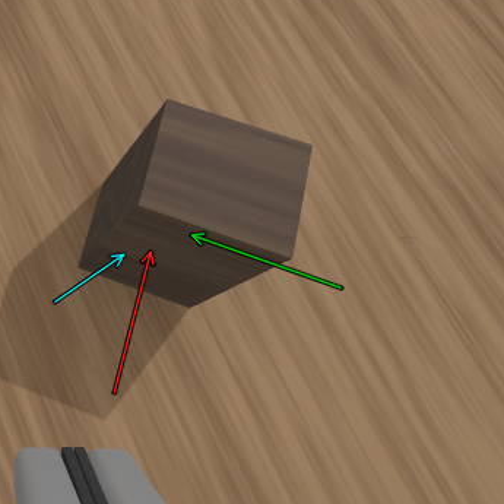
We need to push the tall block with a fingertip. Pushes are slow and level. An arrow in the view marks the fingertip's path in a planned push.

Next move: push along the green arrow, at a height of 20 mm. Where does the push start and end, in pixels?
From (341, 288) to (192, 235)

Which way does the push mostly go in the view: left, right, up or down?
left

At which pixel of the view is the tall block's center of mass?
(179, 214)

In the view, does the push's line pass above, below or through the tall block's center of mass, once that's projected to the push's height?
Through it

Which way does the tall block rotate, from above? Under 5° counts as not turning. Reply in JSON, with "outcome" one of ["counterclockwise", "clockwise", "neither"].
{"outcome": "neither"}
